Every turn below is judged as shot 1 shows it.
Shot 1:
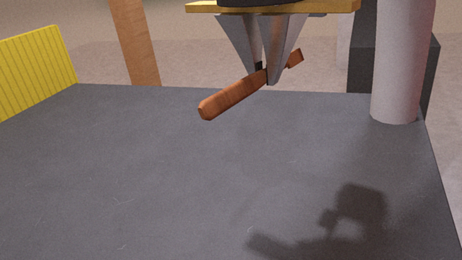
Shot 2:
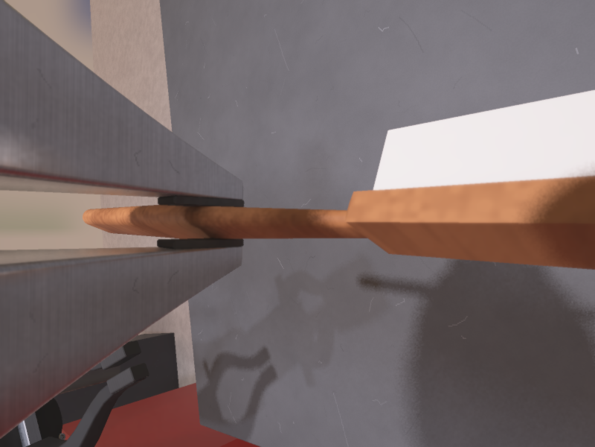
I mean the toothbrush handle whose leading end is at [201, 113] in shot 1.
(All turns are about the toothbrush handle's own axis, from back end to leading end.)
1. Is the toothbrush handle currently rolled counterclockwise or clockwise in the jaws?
counterclockwise
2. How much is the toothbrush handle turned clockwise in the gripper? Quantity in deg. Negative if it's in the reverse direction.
-23
